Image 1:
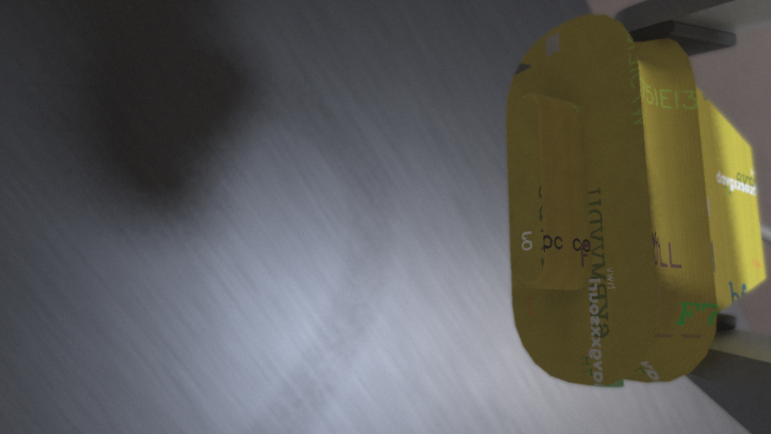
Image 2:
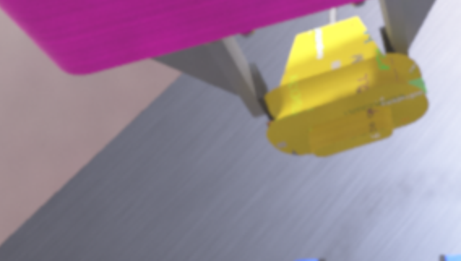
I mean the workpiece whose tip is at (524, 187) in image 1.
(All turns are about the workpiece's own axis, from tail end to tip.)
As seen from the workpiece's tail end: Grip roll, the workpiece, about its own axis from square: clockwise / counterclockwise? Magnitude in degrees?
Clockwise, 9 degrees
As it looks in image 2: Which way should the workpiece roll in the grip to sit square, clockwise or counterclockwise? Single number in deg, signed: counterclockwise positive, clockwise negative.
-9
